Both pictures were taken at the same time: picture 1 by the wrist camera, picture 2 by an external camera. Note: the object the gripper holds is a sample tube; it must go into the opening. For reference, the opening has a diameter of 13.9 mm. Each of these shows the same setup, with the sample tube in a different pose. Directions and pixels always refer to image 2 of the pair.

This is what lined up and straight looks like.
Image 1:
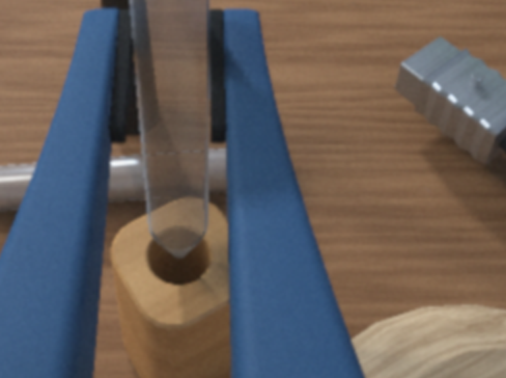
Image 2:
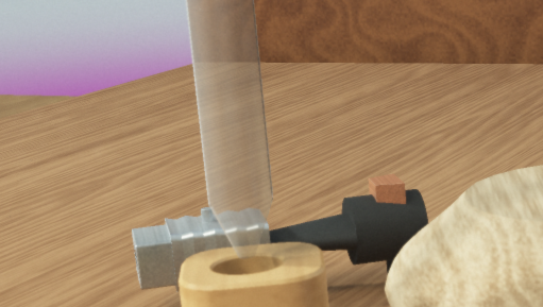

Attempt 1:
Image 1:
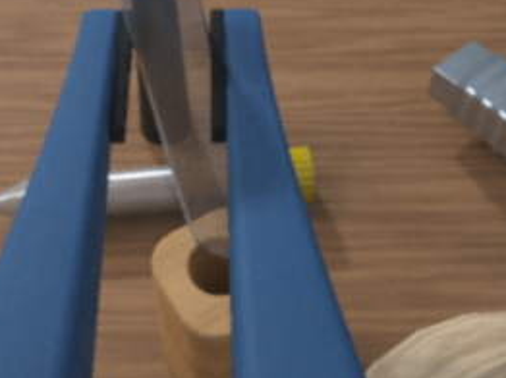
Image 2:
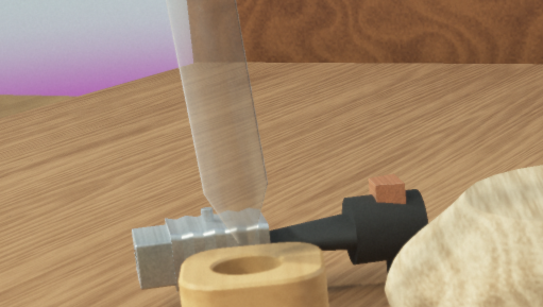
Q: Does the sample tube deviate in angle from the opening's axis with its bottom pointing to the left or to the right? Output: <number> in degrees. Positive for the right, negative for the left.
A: +4
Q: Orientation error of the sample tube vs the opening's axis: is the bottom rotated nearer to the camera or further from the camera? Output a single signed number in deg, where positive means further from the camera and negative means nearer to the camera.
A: +6
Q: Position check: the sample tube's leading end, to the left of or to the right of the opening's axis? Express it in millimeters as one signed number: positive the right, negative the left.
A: +0.1
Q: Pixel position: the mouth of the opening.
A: (247, 263)
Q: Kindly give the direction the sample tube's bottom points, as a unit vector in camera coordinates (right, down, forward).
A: [0.12, 0.91, 0.39]

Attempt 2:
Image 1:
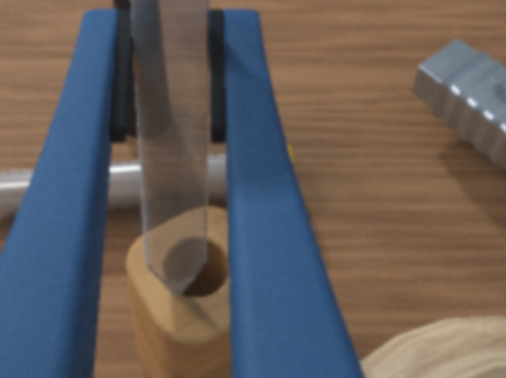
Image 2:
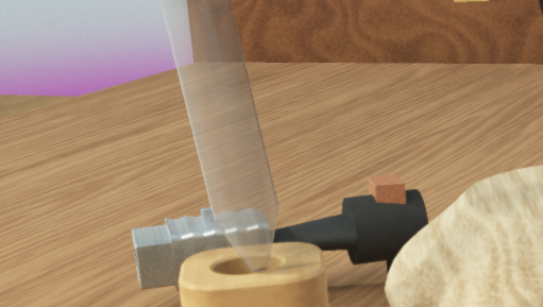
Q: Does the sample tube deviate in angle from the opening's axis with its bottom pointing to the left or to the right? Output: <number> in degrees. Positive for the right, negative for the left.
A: +7
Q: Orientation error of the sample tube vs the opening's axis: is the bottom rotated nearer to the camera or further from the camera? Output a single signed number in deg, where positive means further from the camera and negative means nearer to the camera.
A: -5
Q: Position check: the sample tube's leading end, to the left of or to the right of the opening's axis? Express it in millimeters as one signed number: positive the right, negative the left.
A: +2.3
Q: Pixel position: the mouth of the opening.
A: (247, 263)
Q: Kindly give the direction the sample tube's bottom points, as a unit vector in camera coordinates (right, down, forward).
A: [0.20, 0.96, 0.21]
